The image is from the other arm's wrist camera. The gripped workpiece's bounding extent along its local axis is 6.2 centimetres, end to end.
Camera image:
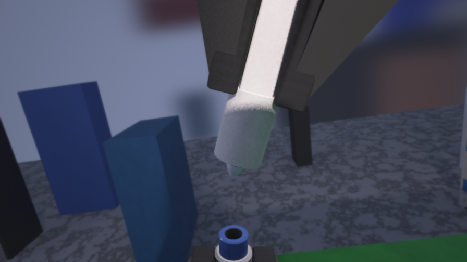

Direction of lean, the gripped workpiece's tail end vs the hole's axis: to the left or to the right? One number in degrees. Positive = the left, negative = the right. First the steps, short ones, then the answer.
Leading end at (232, 174)
30 mm back along its center line: (260, 73)
If it were straight, that would be at (232, 69)
The difference has a component of 27.6 px to the right
At about 3.81 px/mm, that's 27.6 / 3.81 = 7.2 mm
Its tail end leans asin(7.2 / 30) = 14° that way, so its leading end points to the left
Answer: -14

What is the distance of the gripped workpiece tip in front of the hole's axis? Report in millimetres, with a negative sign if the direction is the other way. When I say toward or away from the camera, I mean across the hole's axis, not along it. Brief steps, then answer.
Leading end at (232, 174), hole at (233, 233)
Gap along the axis ≈ 24.1 mm
Pushed straight in, it lands at (232, 244)
Its miss has a component of 11.5 px toward the viewer
Scale that way ≈ 2.01 px/mm
Offset = 11.5 / 2.01 = 5.7 mm
Answer: 5.7
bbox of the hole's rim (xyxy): [224, 228, 242, 238]
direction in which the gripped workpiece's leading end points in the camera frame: [-0.24, 0.93, 0.26]
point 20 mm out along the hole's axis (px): (233, 179)
